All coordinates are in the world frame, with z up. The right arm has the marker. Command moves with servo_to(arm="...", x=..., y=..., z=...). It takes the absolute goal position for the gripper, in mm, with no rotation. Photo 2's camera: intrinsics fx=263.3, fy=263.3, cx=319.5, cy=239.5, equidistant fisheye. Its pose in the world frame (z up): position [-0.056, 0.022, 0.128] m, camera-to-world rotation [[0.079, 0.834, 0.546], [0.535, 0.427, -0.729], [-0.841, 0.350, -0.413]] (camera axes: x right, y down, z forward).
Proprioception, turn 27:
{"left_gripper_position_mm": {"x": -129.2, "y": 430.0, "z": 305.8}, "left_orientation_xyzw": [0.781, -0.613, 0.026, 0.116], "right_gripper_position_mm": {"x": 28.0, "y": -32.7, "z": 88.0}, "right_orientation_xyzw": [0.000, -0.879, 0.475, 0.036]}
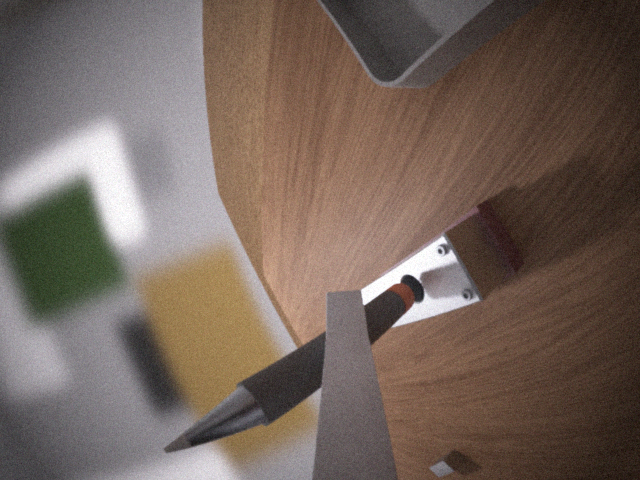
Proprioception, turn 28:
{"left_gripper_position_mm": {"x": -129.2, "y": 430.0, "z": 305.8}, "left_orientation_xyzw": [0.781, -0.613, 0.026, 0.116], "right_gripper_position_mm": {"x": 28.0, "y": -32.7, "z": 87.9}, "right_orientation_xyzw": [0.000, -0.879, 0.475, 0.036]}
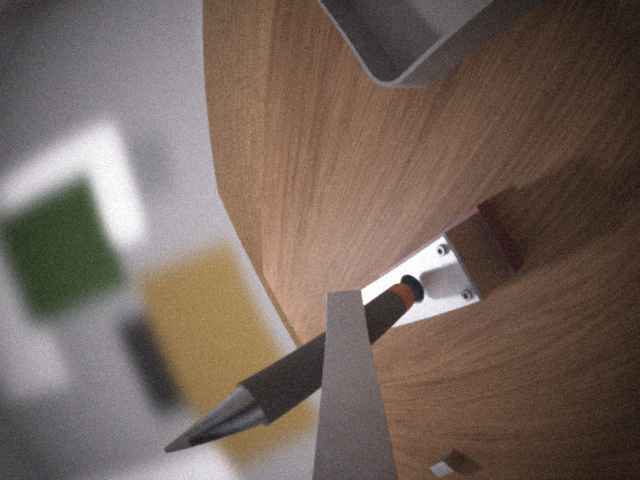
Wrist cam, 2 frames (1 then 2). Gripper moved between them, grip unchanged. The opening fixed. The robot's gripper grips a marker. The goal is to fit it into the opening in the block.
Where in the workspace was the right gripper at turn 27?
{"x": 28.0, "y": -32.7, "z": 88.0}
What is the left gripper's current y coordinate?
430.0
